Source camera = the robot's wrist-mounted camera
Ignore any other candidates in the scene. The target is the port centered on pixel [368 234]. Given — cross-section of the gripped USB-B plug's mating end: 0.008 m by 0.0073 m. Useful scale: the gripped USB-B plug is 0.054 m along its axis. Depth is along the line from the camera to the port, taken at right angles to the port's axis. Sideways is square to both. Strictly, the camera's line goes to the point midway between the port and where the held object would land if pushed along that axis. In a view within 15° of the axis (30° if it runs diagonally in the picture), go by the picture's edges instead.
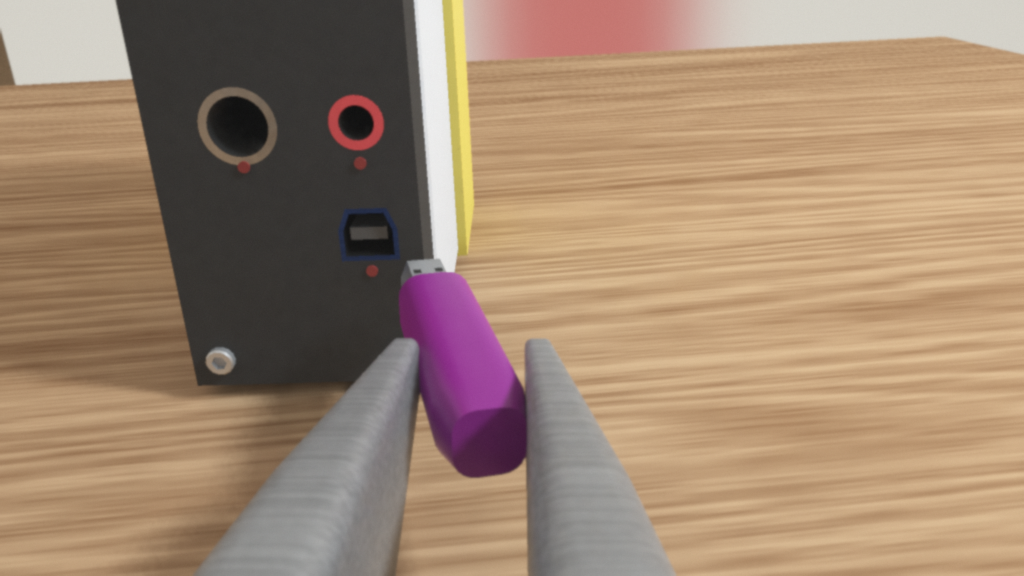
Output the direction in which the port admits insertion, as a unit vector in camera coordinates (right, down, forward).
[0.00, -0.41, 0.91]

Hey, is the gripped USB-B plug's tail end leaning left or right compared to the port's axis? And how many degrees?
12 degrees right

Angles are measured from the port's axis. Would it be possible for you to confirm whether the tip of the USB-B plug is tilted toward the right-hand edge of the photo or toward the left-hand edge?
It is tilted toward the left-hand edge.

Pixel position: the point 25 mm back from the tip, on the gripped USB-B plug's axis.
(448, 339)

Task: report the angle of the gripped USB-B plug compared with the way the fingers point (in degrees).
14

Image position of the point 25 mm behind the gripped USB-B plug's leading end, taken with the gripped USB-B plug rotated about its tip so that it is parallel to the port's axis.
(407, 348)

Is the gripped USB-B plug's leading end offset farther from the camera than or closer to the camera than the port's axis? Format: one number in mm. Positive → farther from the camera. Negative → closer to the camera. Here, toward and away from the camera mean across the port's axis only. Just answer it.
2

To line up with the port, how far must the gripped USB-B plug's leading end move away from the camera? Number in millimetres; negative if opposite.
-2

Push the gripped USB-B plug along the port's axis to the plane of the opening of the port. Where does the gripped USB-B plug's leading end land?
(427, 266)

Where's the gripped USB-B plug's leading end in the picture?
(424, 279)

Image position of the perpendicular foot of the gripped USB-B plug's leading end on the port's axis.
(363, 246)

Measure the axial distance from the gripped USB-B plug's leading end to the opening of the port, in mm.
6

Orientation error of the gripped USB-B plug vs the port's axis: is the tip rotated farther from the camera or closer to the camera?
farther

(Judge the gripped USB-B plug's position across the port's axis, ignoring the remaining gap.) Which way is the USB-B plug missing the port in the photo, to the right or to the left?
It's missing it to the right.

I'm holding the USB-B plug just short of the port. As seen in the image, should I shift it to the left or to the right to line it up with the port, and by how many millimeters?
To the left, 11 mm

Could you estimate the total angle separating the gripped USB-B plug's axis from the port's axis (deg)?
14
